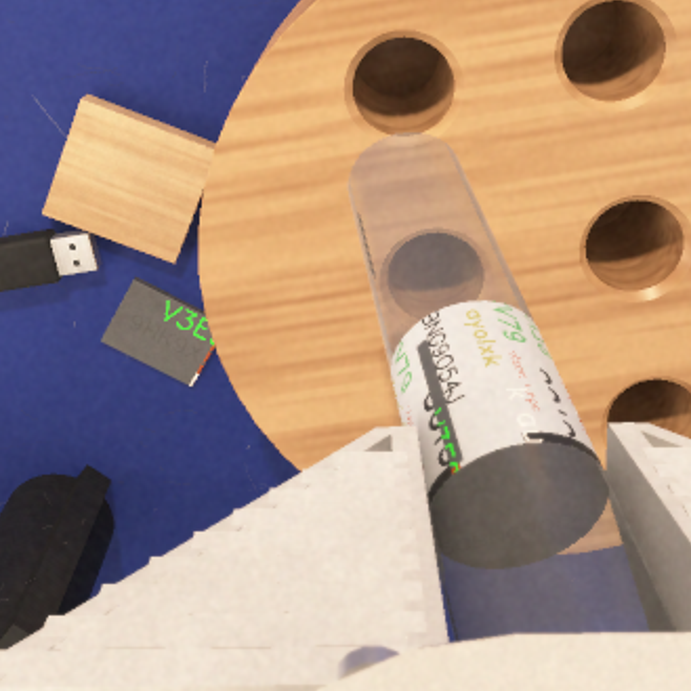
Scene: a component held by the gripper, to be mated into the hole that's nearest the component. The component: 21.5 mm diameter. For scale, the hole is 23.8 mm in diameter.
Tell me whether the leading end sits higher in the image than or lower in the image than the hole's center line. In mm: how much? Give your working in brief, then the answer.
Leading end at [404, 179], hole at [403, 89]
Gap along the axis ≈ 41.0 mm
Pushed straight in, it lands at [395, 120]
Its miss has a component of 30.7 px toward the bottom of the picture
Scale that way ≈ 4.18 px/mm
Offset = 30.7 / 4.18 = 7.3 mm
Answer: lower, 7.3 mm
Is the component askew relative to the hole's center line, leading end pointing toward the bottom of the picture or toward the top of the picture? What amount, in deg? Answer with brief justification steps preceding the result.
Leading end at [404, 179]
50 mm back along its center line: [474, 381]
If it were straight, that would be at [424, 308]
The difference has a component of 79.5 px toward the bottom of the picture
At about 6.81 px/mm, that's 79.5 / 6.81 = 11.7 mm
Its rear end leans asin(11.7 / 50) = 14° that way, so its leading end points toward the top of the picture
Answer: up, 14°
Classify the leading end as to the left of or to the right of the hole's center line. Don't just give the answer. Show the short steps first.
Leading end at [404, 179], hole at [403, 89]
Gap along the axis ≈ 41.0 mm
Pushed straight in, it lands at [395, 120]
Its miss has a component of 8.4 px to the left
Scale that way ≈ 4.33 px/mm
Offset = 8.4 / 4.33 = 1.9 mm
Answer: left
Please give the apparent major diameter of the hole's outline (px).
103 px
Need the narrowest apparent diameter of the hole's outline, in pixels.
99 px
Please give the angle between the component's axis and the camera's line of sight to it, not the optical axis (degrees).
35°
